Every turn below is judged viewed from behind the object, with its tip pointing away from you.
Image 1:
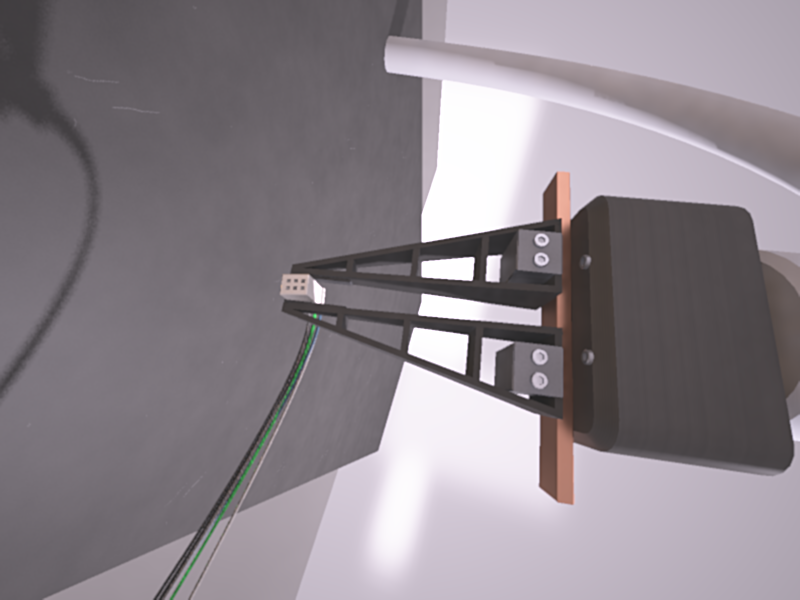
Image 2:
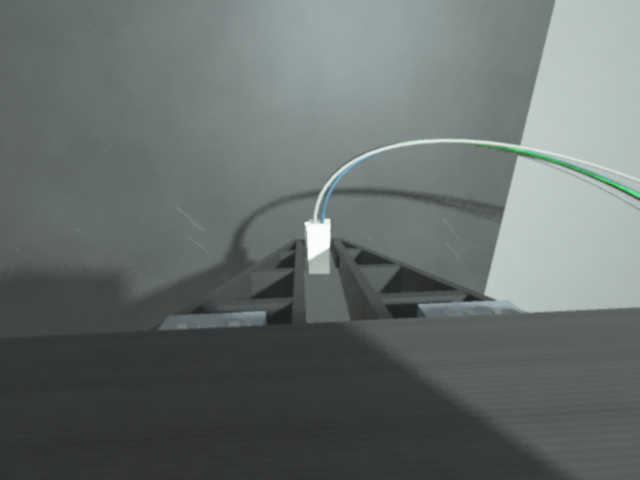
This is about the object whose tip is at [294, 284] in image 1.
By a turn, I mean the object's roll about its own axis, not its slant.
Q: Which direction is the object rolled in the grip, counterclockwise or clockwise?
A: Clockwise
